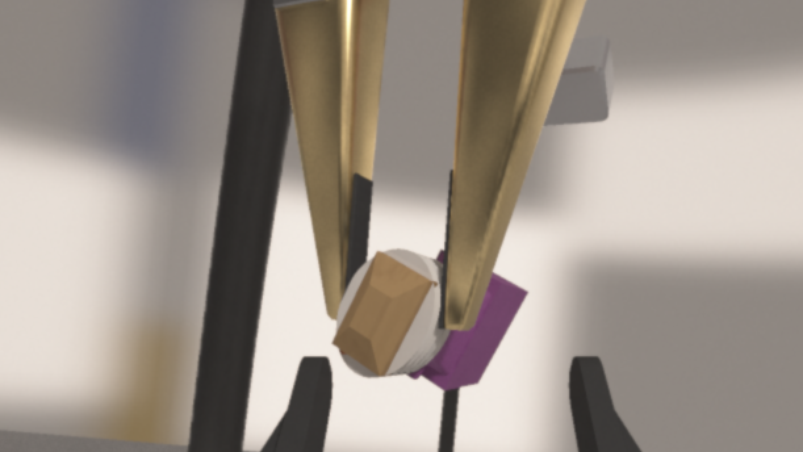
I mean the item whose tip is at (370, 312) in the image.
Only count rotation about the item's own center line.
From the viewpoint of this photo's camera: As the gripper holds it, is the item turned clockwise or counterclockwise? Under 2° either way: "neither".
Clockwise
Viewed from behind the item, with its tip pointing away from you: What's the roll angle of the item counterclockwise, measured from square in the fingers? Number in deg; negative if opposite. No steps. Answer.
+25.3
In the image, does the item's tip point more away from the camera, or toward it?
Toward
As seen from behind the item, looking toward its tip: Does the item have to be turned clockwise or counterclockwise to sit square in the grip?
Clockwise
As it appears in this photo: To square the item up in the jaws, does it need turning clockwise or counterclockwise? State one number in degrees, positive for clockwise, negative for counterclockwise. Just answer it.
-25.3
